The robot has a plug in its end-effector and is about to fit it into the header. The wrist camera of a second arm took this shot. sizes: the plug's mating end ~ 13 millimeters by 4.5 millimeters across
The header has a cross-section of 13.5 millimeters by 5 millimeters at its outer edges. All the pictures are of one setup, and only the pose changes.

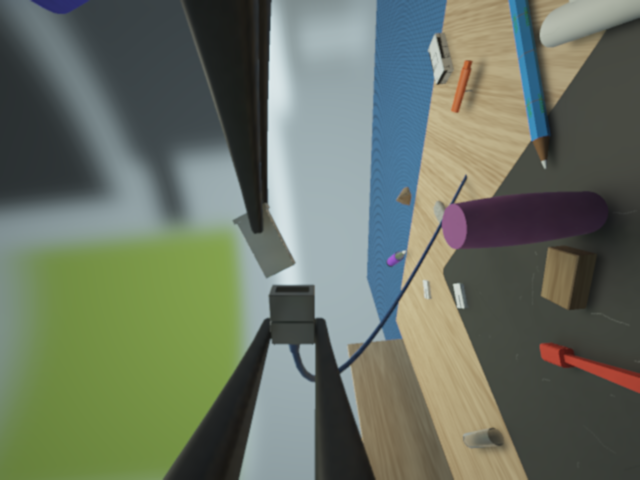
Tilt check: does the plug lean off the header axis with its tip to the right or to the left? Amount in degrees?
24.6° right
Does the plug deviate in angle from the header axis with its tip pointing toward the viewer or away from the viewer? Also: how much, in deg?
16.3° toward
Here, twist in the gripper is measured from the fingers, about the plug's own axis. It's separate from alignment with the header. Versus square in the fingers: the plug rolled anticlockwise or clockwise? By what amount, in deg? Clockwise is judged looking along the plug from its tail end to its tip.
0.1° clockwise
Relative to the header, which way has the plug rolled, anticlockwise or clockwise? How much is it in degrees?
2.9° clockwise
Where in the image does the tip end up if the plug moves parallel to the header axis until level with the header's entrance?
[282, 286]

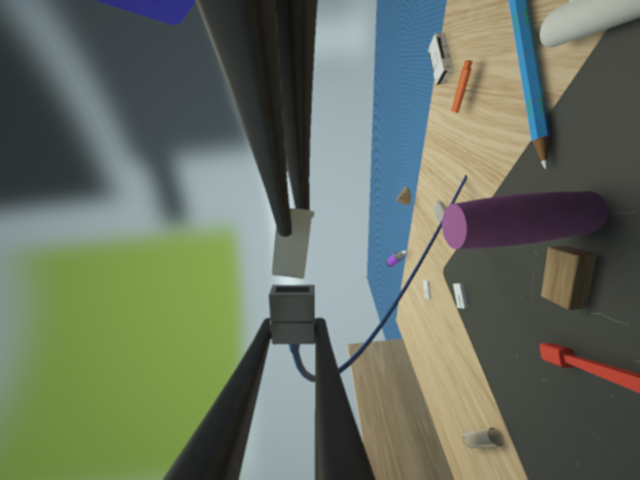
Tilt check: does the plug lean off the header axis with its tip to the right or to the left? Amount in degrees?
7.9° left
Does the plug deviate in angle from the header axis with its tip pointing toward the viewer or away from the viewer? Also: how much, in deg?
5.2° toward
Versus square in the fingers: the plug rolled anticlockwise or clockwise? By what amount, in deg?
27.4° anticlockwise
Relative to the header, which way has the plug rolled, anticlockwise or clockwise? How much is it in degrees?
0.6° clockwise
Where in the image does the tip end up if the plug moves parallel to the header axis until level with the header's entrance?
[288, 288]

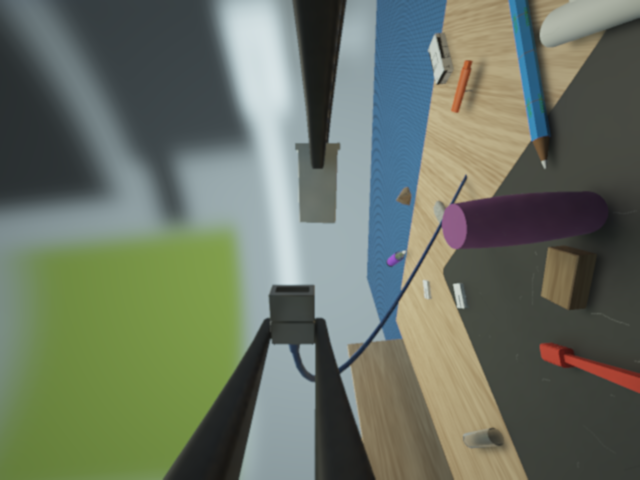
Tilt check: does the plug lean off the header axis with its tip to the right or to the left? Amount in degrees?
0.1° left
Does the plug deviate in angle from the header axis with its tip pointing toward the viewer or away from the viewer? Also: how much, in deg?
0.7° toward
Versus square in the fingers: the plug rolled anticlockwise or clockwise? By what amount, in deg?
1.9° clockwise
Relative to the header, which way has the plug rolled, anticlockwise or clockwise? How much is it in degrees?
7.8° clockwise
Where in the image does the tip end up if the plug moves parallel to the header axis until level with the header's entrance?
[317, 289]

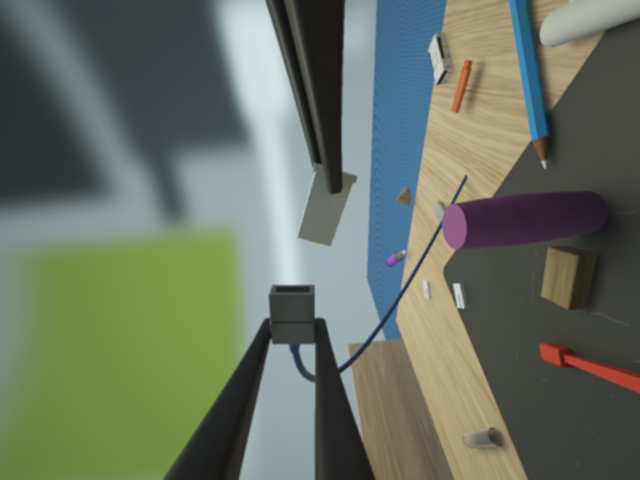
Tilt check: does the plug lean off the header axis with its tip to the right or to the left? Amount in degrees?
15.8° left
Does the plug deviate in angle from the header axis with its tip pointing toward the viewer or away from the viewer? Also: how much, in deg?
7.2° away
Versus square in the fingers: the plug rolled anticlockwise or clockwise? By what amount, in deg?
11.4° clockwise
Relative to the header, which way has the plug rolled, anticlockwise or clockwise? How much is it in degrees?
0.3° anticlockwise
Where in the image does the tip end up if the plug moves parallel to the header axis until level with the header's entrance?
[314, 289]

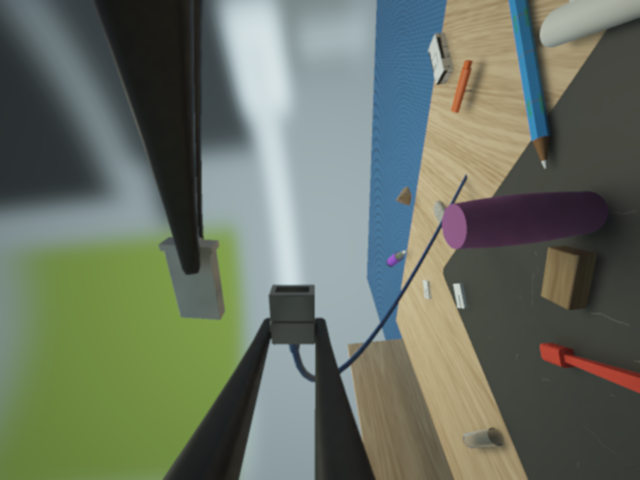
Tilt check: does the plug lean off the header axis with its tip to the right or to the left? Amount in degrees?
0.8° left
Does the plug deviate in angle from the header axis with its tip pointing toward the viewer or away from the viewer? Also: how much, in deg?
8.3° away
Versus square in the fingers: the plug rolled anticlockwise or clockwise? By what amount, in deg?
20.9° clockwise
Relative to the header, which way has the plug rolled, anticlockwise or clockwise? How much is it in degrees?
1.7° clockwise
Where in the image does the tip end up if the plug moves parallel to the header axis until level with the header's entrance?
[203, 316]

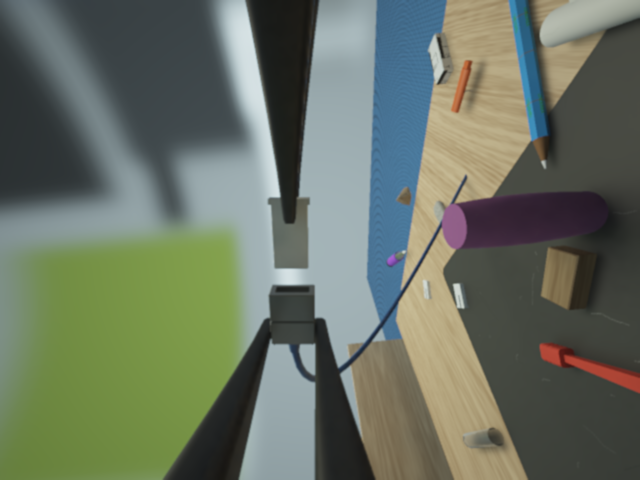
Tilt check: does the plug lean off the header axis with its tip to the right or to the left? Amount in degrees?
0.0°
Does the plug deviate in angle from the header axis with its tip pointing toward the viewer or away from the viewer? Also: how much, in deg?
0.0°
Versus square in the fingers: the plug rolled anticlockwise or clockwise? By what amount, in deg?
0.0°
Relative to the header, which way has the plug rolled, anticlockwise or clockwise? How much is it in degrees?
0.0°
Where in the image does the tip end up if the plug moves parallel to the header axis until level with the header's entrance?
[292, 289]

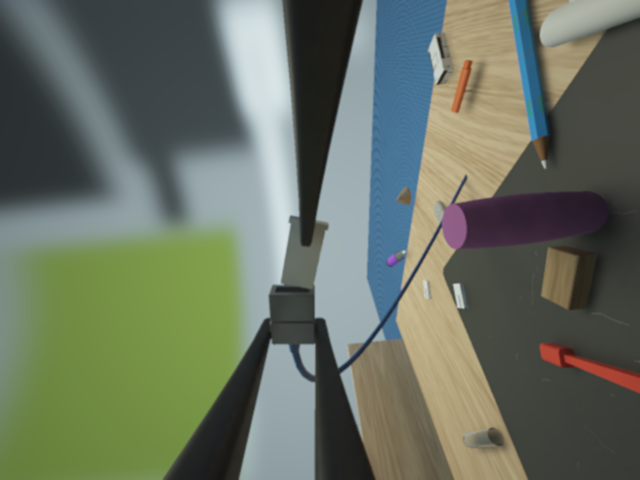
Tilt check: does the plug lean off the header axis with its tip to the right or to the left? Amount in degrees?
11.4° left
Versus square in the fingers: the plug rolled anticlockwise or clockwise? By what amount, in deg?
0.6° clockwise
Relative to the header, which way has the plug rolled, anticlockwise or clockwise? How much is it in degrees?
0.6° anticlockwise
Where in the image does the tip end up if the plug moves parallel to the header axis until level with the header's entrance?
[296, 289]

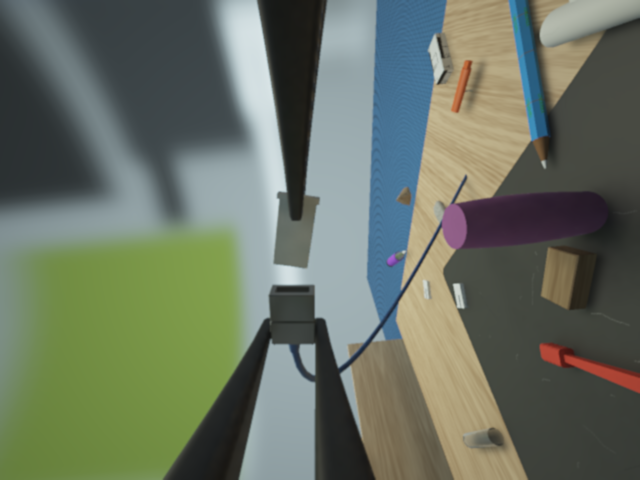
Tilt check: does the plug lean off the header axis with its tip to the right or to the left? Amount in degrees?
8.2° left
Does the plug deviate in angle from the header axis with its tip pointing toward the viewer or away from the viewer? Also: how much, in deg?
2.1° away
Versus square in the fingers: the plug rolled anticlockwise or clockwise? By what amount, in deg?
0.5° anticlockwise
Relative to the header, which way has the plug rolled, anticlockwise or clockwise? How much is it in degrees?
0.1° clockwise
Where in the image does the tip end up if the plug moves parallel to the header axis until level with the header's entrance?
[291, 291]
